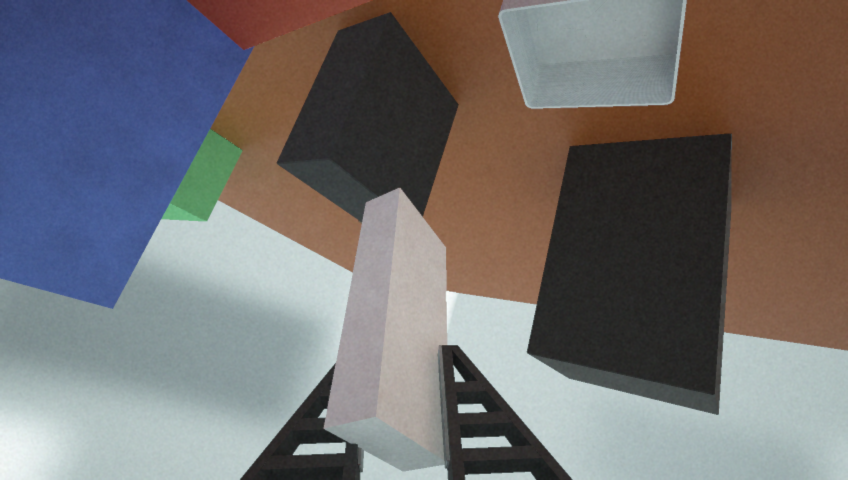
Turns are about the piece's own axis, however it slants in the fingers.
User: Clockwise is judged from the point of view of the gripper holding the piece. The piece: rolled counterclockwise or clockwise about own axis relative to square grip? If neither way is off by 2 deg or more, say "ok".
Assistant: Counterclockwise

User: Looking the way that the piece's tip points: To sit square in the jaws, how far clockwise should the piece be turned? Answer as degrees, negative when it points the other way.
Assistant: +32

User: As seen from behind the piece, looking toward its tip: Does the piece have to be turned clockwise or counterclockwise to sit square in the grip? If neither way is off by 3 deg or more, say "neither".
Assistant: Clockwise
